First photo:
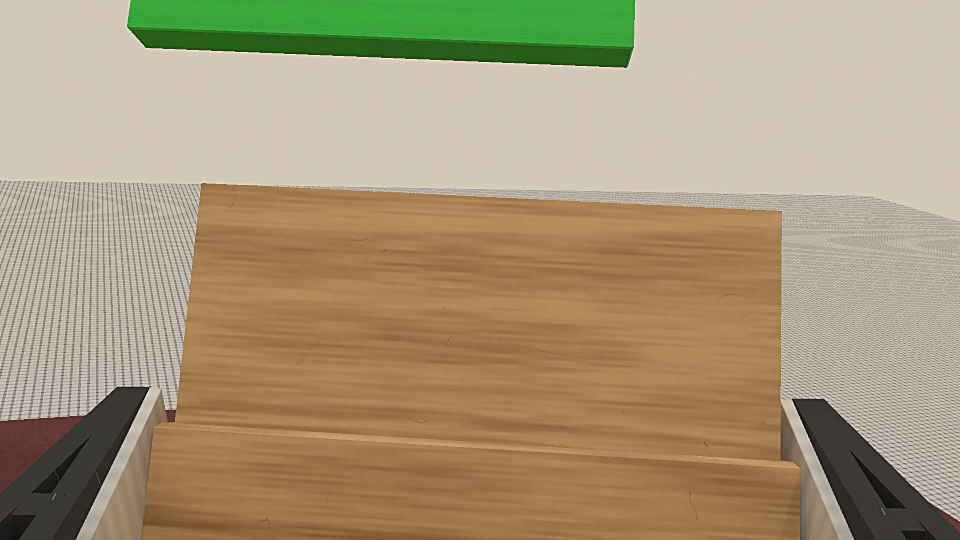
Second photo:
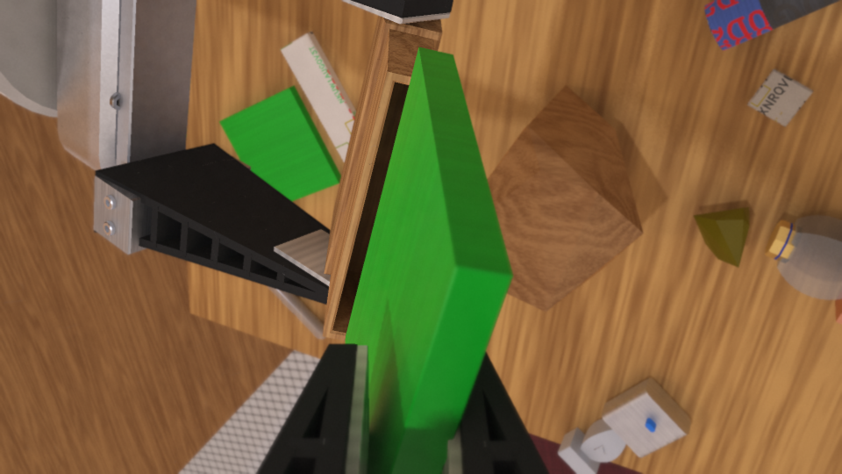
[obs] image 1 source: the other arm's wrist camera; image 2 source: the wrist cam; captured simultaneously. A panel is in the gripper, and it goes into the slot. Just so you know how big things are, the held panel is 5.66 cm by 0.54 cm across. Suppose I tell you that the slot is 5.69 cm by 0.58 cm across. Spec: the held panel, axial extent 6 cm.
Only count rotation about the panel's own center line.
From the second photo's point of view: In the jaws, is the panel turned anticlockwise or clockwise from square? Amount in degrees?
Clockwise, 13°

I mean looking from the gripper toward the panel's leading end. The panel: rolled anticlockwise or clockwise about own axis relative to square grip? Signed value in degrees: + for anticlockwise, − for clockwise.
-13

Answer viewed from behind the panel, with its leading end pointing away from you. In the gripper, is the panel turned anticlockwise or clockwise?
Clockwise
